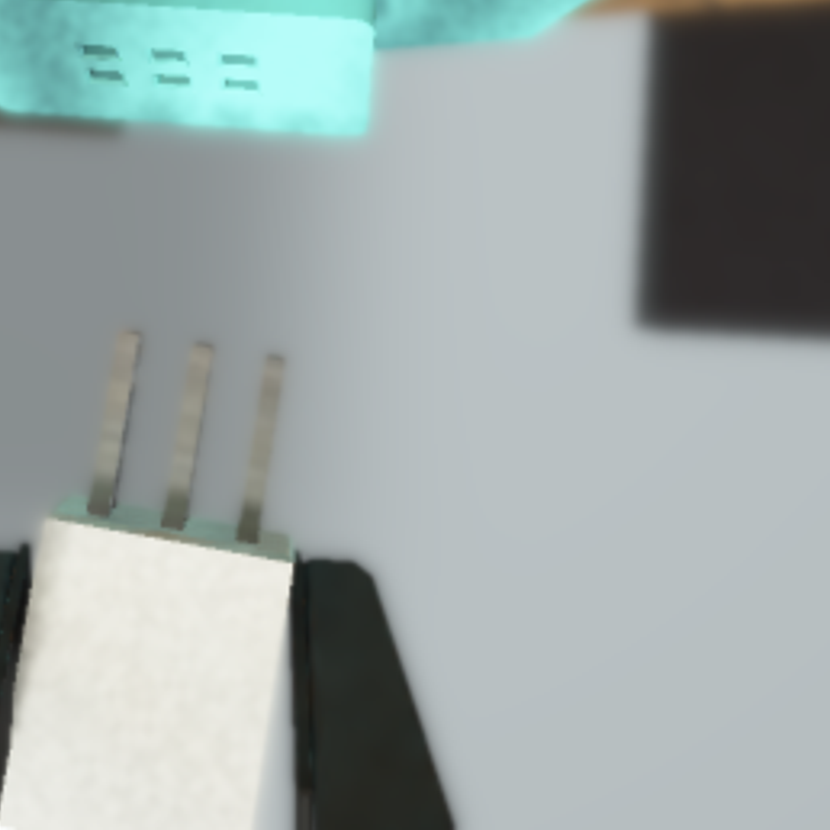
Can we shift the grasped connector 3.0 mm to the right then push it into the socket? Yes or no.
No. That move goes the wrong way. Swing the grasped connector's rear end 4° to the right and 16° toward the viewer, pivoting on its tip. Twist it 2° anticlockwise, as seen from its rear end. Move the grasped connector 3.0 mm to the left. Then guide it straight in.
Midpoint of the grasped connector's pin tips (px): (204, 343)
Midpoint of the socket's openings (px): (170, 70)
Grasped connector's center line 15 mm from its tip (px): (151, 666)
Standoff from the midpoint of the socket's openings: 13.6 mm
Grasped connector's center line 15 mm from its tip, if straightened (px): (172, 675)
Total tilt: 16°
